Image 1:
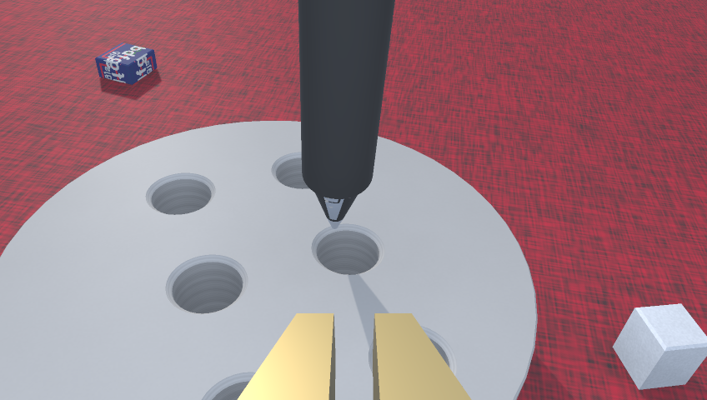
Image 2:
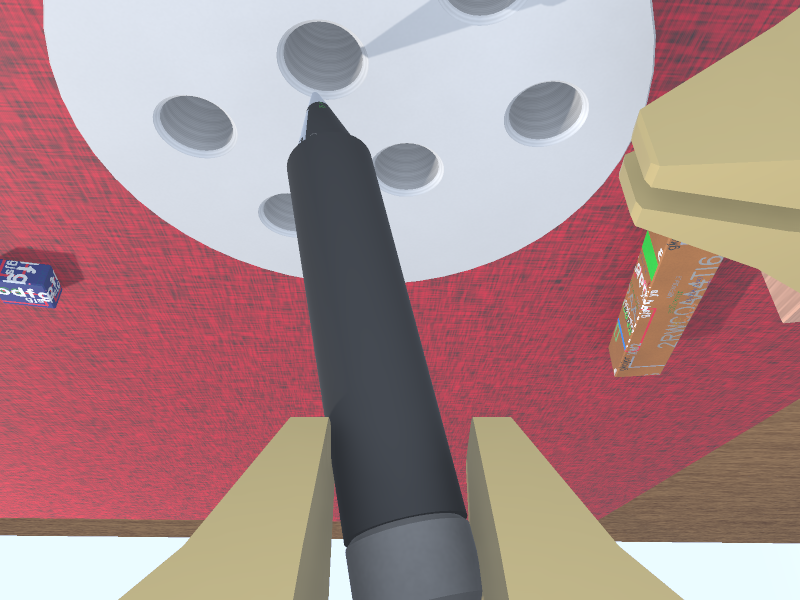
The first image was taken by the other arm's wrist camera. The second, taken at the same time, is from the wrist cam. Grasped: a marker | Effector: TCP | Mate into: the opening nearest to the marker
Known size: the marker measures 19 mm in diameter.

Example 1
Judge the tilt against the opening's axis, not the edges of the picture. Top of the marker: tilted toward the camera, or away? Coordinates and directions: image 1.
Toward

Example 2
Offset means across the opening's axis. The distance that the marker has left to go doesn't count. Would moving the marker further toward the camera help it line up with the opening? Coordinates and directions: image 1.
Yes
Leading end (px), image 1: (334,226)
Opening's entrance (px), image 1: (348,248)
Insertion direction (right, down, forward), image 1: [-0.06, 0.78, 0.63]
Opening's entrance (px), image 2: (322,62)
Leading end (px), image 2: (315,95)
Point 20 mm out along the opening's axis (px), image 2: (316,118)
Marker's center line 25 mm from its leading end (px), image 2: (329,166)
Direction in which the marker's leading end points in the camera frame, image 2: [-0.21, -0.82, 0.53]
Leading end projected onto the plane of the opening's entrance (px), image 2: (316,78)
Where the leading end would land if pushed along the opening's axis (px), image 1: (333,241)
